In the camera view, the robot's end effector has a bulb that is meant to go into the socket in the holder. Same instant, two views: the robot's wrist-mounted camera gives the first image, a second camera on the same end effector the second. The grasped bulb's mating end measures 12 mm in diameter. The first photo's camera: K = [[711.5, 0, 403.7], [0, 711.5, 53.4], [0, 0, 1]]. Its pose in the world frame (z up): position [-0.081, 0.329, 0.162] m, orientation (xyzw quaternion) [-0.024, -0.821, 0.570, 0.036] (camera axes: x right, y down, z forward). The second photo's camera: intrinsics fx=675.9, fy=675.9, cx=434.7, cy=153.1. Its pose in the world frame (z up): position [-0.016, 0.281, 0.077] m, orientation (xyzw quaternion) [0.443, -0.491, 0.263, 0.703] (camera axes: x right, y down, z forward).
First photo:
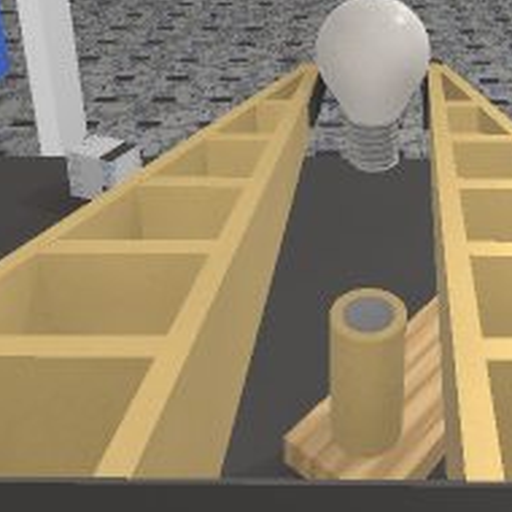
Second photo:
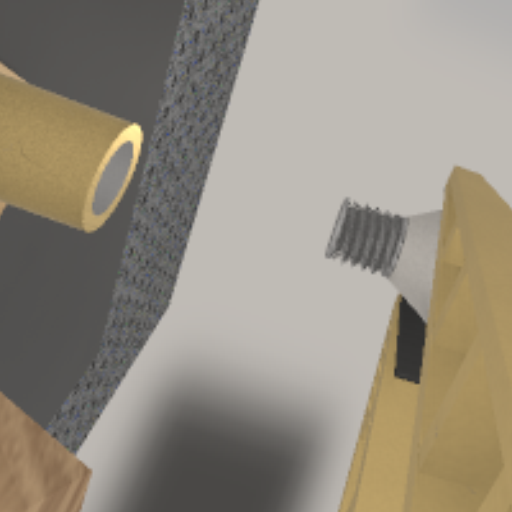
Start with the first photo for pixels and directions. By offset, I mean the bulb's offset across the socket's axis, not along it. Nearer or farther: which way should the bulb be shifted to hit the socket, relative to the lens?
Nearer
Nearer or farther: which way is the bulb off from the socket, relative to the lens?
Farther
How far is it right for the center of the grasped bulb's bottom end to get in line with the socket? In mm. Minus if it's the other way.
-0.7
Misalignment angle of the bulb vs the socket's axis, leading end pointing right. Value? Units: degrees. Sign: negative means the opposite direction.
2
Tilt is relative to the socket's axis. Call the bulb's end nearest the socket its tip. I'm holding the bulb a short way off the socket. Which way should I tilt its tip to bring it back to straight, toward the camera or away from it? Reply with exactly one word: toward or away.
away
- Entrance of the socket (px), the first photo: (368, 313)
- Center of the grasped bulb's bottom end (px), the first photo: (374, 160)
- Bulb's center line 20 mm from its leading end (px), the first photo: (373, 80)
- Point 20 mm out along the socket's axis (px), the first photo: (369, 243)
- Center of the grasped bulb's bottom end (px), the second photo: (334, 227)
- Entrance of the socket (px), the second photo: (113, 178)
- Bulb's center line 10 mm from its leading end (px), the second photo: (387, 244)
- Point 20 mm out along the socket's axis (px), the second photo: (234, 222)
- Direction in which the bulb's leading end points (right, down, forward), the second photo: [-0.93, -0.33, -0.15]
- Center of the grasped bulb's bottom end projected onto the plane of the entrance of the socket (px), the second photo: (140, 154)
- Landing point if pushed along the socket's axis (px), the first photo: (371, 286)
